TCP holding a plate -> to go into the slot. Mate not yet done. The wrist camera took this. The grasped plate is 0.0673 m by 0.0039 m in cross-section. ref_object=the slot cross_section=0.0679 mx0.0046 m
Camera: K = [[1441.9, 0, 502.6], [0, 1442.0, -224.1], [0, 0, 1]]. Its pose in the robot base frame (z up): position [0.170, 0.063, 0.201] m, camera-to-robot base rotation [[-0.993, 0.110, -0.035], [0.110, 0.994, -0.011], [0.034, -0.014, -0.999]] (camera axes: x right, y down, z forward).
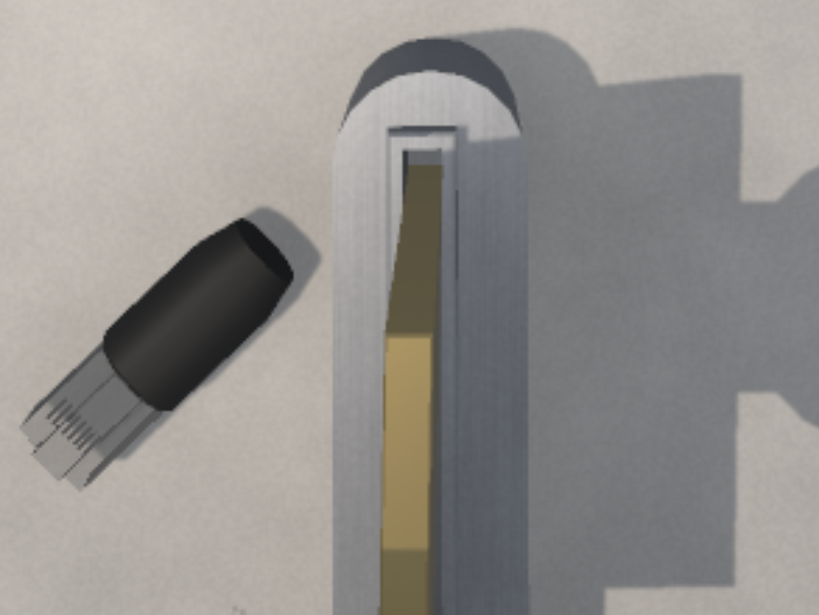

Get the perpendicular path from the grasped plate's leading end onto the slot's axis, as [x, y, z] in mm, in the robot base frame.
[-0.2, -0.3, 0.0]
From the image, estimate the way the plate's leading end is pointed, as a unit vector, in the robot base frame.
[-0.01, 0.00, -1.00]
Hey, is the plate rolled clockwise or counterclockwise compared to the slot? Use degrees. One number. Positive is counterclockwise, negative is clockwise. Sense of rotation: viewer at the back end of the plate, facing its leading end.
-1
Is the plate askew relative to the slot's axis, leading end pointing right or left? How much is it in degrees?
0°
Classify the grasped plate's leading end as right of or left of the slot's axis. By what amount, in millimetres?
left, 0.1 mm
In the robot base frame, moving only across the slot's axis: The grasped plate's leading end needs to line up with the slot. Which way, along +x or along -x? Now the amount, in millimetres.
-x, 0.2 mm
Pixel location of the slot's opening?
(422, 435)
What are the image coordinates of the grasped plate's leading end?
(420, 456)
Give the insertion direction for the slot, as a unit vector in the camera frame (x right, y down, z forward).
[-0.03, 0.01, 1.00]
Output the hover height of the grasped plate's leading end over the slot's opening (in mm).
5.0 mm
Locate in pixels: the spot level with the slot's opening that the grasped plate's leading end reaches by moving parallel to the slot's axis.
(421, 437)
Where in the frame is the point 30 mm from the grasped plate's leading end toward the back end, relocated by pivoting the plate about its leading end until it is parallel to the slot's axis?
(413, 601)
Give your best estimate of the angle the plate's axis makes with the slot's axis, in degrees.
0°
